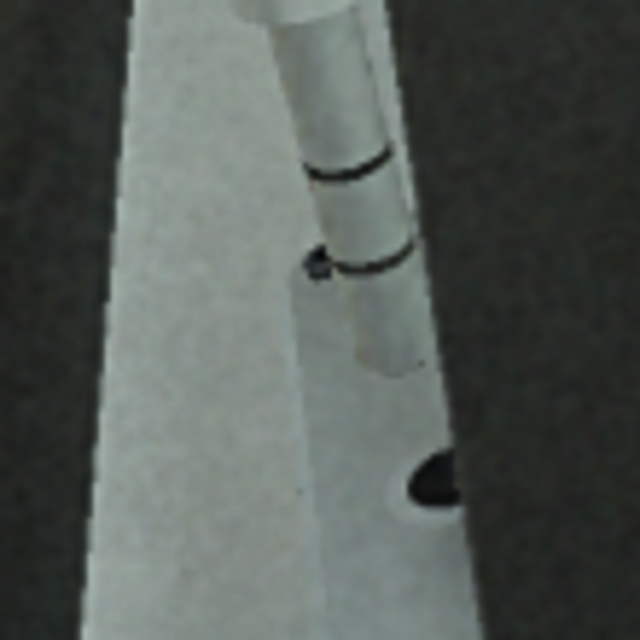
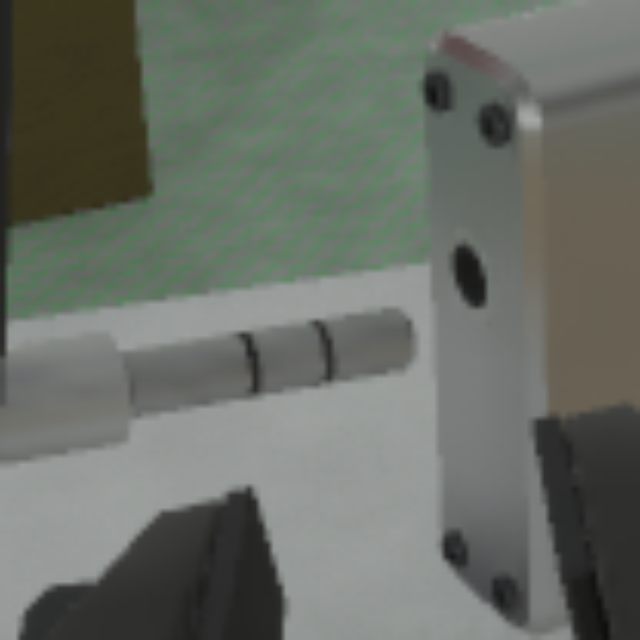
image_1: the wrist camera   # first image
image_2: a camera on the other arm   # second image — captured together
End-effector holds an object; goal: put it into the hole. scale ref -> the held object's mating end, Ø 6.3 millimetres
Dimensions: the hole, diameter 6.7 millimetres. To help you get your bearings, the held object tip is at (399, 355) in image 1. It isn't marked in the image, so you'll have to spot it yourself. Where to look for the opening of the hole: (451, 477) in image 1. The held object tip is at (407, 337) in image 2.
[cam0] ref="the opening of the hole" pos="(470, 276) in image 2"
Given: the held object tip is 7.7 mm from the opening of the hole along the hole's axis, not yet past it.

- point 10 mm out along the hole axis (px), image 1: (405, 358)
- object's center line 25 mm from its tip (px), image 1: (320, 50)
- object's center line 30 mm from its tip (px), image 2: (113, 387)
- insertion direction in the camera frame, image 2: [0.86, -0.27, 0.44]
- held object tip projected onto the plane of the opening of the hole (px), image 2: (475, 318)
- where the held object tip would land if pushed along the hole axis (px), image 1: (434, 444)

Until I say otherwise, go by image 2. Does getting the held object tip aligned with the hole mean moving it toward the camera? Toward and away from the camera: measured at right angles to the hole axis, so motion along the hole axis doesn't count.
yes

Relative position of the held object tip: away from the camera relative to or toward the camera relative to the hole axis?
away

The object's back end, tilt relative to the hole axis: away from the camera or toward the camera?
away

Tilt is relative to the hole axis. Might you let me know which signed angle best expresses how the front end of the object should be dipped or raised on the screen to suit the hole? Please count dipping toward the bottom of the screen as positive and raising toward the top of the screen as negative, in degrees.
-6°

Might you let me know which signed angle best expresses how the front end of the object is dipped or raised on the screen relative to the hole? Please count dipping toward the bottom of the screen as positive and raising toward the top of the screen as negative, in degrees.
+6°

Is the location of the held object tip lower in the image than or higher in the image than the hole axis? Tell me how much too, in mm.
lower, 4.1 mm

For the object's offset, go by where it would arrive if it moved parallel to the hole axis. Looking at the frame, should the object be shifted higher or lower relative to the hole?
Higher

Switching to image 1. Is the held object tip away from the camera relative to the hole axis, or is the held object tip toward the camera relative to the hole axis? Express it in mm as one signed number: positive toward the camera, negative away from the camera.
-4.4
